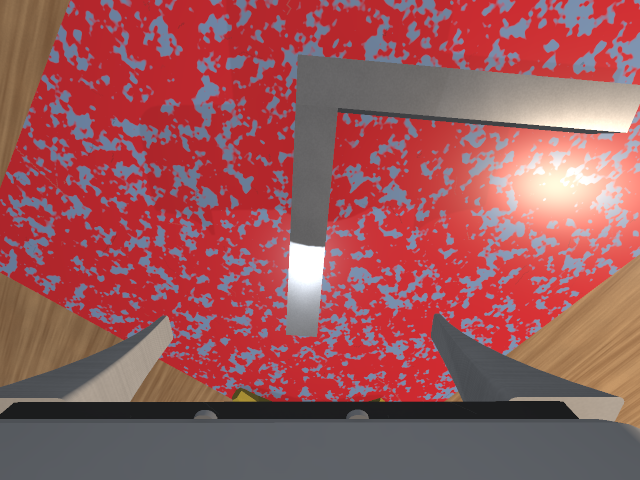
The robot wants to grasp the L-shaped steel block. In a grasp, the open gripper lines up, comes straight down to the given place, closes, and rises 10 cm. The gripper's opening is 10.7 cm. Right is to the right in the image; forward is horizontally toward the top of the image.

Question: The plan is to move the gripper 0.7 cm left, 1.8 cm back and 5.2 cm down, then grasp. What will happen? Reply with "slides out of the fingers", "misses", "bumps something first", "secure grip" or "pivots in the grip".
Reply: pivots in the grip
